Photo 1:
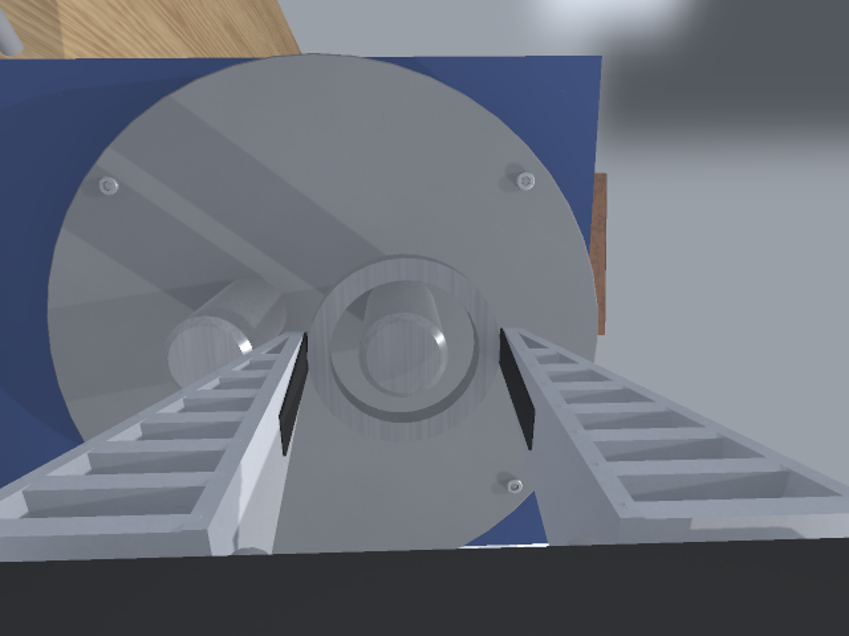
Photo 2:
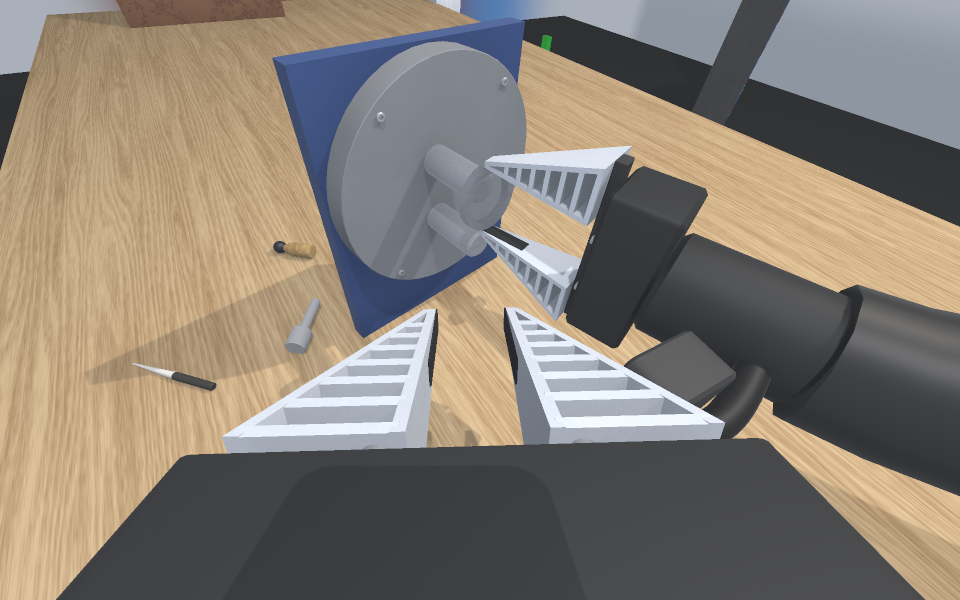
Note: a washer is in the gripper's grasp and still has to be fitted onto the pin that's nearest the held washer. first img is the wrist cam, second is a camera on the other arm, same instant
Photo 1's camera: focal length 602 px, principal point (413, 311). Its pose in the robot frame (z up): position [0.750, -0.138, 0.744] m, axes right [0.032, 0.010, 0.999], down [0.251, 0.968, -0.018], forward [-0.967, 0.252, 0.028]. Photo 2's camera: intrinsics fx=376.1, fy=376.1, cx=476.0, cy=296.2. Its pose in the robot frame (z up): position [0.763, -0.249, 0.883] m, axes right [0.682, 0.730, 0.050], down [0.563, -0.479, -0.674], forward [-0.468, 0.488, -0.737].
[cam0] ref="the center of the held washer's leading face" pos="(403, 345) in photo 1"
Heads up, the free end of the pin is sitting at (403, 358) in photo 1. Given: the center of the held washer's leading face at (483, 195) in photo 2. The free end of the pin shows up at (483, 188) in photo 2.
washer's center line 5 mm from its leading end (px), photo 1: (404, 352)
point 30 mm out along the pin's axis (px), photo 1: (405, 407)
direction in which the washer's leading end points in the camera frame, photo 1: [-0.10, -0.25, 0.96]
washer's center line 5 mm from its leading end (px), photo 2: (488, 198)
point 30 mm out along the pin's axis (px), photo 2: (515, 209)
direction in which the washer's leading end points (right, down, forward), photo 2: [-0.69, -0.51, 0.52]
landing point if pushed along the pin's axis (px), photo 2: (477, 191)
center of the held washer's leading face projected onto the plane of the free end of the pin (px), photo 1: (402, 338)
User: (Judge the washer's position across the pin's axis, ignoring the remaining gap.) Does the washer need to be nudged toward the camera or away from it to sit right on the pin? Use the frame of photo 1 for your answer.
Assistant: Away from it
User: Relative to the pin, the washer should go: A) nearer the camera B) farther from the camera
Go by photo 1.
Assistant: B
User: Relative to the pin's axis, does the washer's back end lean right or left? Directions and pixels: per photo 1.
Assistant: right
